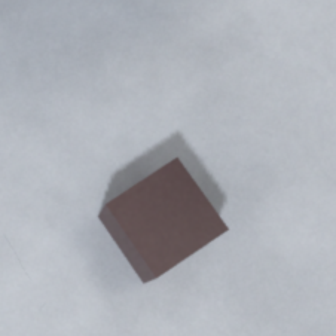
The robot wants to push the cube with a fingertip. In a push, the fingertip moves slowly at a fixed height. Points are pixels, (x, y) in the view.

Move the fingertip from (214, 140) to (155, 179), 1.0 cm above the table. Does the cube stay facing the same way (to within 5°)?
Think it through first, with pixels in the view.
In the view, it goes mostly left.
The center of mass is at (159, 222).
The push's line passes above the center of mass.
Pushing left, above the center of mass, turns it counterclockwise.
Answer: No
